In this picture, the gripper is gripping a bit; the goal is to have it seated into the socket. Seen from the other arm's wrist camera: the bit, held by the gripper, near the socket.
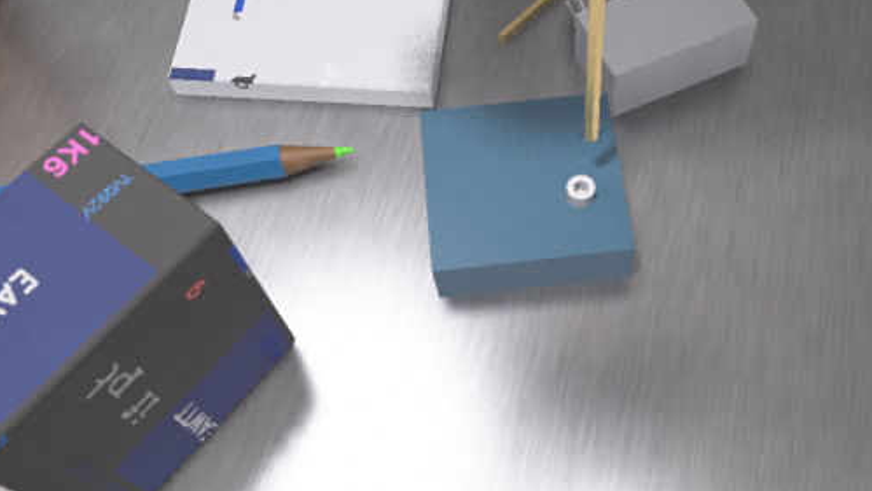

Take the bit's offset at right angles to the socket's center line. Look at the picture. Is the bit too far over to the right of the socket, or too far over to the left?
right
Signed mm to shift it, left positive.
2 mm
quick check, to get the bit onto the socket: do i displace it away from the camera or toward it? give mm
toward the camera, 7 mm
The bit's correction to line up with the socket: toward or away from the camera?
Toward
